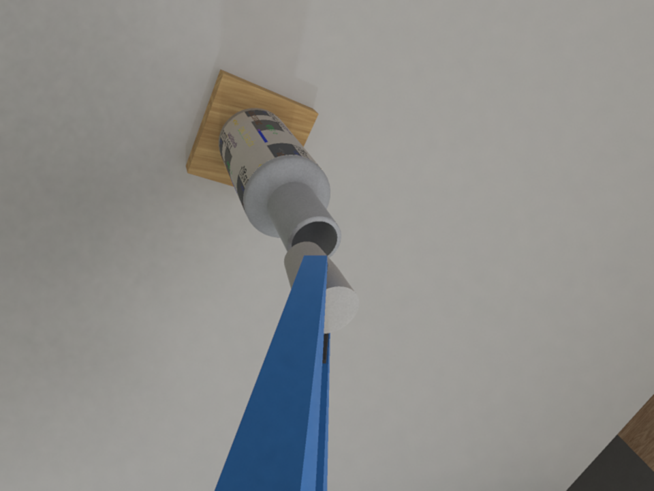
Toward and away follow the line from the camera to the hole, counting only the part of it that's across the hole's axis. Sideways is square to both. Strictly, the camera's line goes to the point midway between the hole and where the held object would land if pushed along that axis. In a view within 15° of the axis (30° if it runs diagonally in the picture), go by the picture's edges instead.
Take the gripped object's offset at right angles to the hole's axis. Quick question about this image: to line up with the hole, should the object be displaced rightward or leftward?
It should be displaced rightward.
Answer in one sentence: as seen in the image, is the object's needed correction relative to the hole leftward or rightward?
Its needed correction is rightward.
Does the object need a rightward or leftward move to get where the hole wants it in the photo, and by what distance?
Rightward, 7.2 mm
